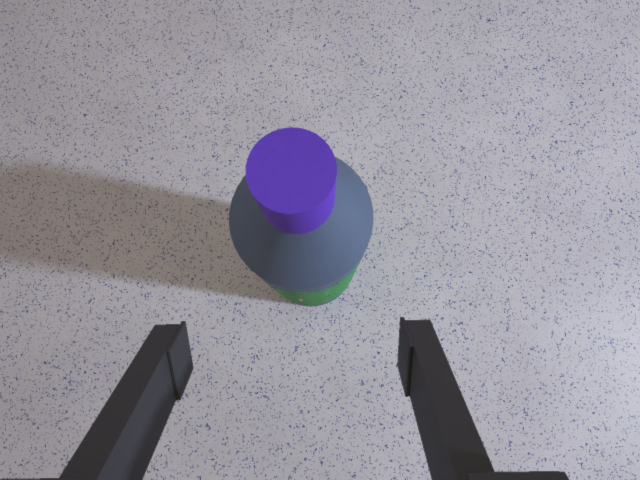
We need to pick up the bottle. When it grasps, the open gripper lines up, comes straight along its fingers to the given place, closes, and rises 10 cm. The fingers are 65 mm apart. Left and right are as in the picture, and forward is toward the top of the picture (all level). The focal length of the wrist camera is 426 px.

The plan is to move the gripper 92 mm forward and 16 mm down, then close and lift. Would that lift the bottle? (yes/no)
no
